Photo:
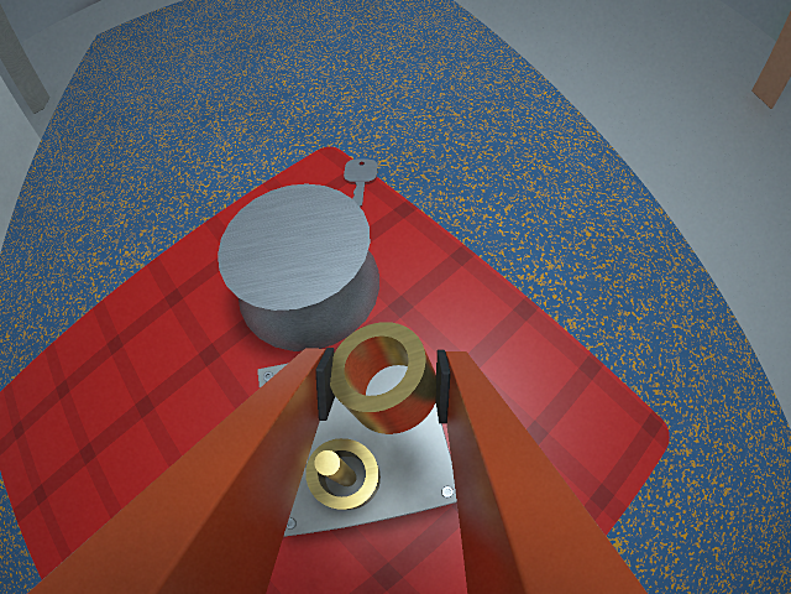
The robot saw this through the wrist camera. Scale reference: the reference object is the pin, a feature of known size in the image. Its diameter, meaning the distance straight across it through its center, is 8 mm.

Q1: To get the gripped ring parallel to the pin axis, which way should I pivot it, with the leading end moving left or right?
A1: Left
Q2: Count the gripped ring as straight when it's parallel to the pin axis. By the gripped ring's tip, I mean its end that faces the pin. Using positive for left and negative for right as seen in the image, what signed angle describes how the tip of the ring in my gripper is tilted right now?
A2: -16°
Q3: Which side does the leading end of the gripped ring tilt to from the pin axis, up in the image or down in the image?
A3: Down
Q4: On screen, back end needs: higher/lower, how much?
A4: Lower, 9°
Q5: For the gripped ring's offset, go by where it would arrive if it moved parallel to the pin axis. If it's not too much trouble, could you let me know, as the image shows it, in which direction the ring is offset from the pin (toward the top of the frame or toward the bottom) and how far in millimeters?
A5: Toward the top of the frame, 22.1 mm
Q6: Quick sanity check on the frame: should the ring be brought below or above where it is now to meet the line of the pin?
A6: Below
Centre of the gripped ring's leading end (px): [394, 391]
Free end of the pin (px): [327, 462]
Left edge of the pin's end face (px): [314, 462]
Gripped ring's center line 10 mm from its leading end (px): [384, 377]
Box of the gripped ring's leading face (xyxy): [351, 352, 438, 434]
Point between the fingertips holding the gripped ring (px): [385, 372]
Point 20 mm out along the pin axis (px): [314, 453]
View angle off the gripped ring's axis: 30 degrees
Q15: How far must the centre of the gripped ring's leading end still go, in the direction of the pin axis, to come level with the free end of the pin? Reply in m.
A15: Unclear when looking along the axis: probably 0.0000 to 0.0070 m. A look from the side would settle it.
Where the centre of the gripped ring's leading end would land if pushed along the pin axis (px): [394, 395]
